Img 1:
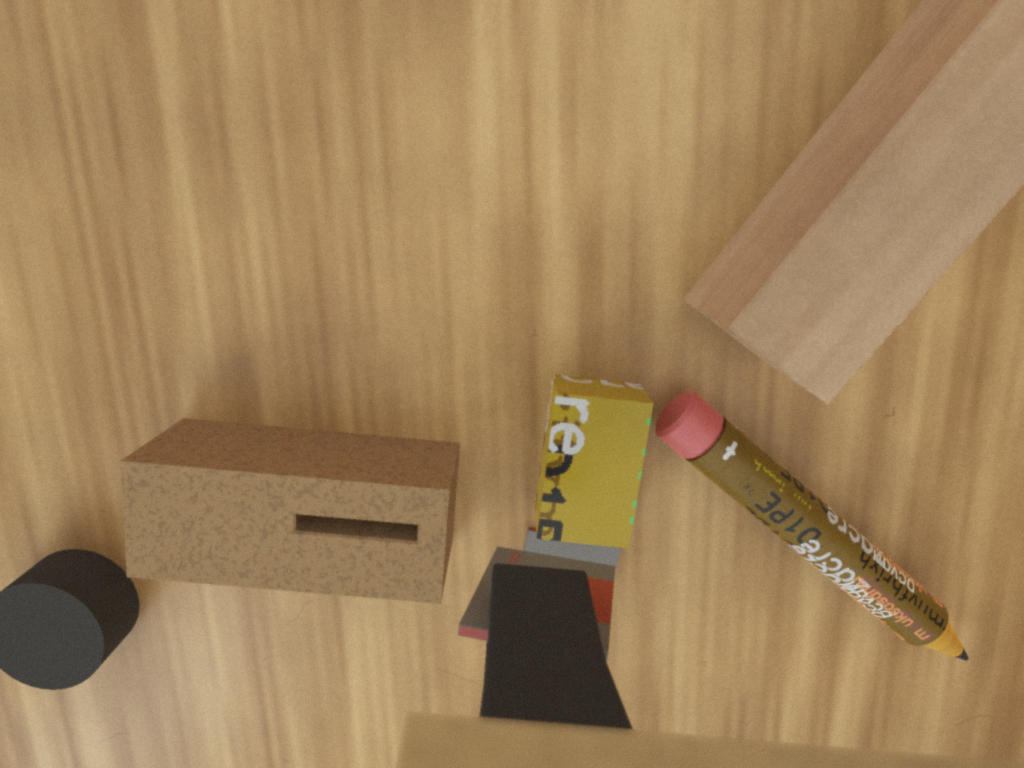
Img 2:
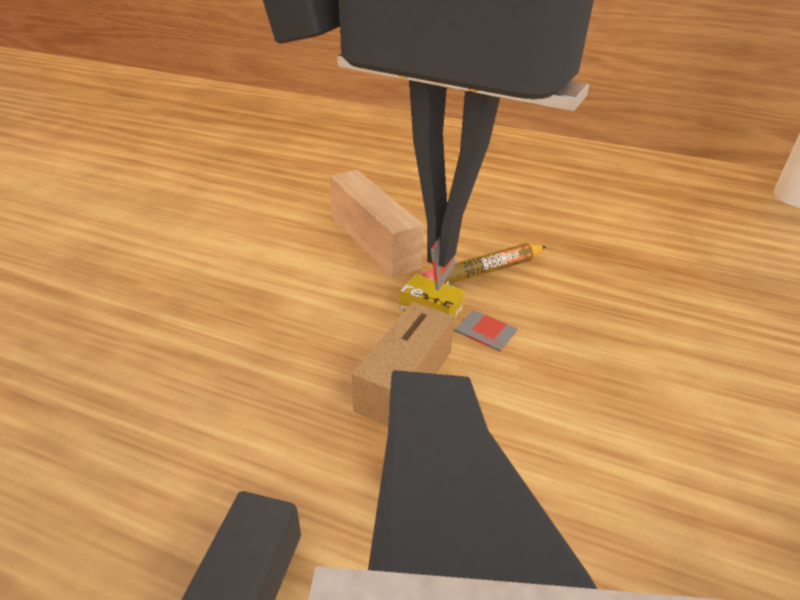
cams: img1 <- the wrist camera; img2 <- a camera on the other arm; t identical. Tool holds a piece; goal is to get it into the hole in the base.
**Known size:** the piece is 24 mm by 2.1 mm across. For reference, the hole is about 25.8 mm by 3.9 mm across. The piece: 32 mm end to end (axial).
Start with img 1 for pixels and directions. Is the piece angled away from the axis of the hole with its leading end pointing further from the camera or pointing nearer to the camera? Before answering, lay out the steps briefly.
If it were straight, the piece would be seen about 29° from end-on
It's seen about 25° from end-on
Its rear end leans 29 - 25 = 4° nearer to the camera, so its leading end points further from the camera
So: Further

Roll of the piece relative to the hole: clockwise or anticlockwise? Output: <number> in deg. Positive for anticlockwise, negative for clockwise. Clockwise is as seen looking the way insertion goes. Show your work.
Across its leading end, its midline runs from x=497, y=550 to x=614, y=570
Matched to the hole, that would run from x=497, y=550 to x=614, y=570
So it's rolled about 0°
So: 0

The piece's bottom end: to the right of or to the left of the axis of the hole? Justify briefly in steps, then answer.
Leading end at x=555, y=560, hole at x=356, y=528
Gap along the axis ≈ 7.1 mm
Pushed straight in, it lands at x=553, y=543
Its miss has a component of 196.6 px to the right
Scale that way ≈ 4.74 px/mm
Offset = 196.6 / 4.74 = 41.5 mm
So: Right

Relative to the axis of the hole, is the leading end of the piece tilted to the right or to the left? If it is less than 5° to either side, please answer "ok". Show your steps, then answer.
Leading end at x=555, y=560
10 mm back along its center line: x=548, y=582
If it were straight, that would be at x=557, y=587
The difference has a component of 9.6 px to the left
At about 5.29 px/mm, that's 9.6 / 5.29 = 1.8 mm
Its rear end leans asin(1.8 / 10) = 10° that way, so its leading end points to the right
So: Right
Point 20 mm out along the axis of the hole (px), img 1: x=332, y=578
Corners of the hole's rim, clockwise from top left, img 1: x=295, y=515, x=417, y=525, x=416, y=542, x=295, y=531
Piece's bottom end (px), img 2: x=445, y=277
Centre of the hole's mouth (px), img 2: x=414, y=325
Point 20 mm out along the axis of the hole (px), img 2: x=415, y=297
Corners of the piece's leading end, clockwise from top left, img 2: x=452, y=264, x=455, y=265, x=438, y=290, x=435, y=290
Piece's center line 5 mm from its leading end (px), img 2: x=444, y=271
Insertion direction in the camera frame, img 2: [-0.02, 0.79, 0.62]
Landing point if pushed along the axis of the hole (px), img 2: x=444, y=286
